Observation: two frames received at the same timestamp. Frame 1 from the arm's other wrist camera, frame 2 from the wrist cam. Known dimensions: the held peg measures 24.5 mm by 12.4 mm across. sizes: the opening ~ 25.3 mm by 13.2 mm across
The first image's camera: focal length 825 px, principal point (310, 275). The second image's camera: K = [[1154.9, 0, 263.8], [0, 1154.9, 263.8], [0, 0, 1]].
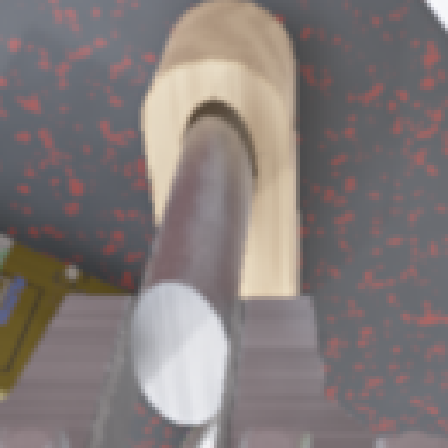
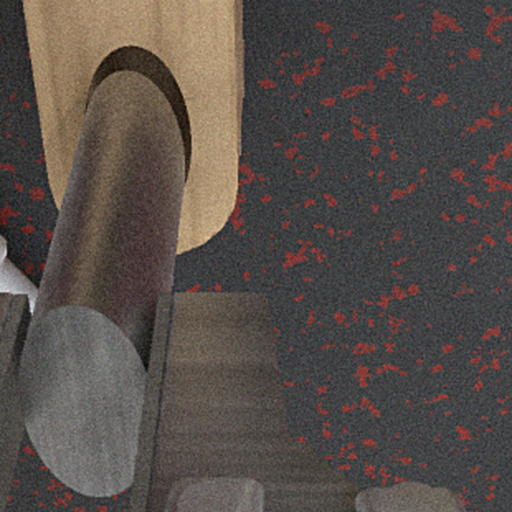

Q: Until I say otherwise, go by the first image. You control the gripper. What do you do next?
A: It's lined up and straight, so slide it straight in.
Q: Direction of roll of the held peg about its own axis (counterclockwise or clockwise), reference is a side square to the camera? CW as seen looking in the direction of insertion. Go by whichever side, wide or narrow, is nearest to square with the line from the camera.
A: Counterclockwise
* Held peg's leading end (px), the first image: (216, 182)
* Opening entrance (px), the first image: (219, 166)
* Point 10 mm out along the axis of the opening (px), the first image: (213, 197)
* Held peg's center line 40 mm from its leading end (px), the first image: (183, 345)
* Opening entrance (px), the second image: (138, 137)
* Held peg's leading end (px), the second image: (134, 160)
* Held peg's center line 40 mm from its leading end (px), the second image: (90, 390)
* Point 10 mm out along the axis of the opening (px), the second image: (130, 181)
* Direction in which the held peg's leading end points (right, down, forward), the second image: [0.01, -0.61, 0.79]
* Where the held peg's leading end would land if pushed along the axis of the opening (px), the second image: (138, 137)
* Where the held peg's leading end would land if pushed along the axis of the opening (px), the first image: (219, 166)
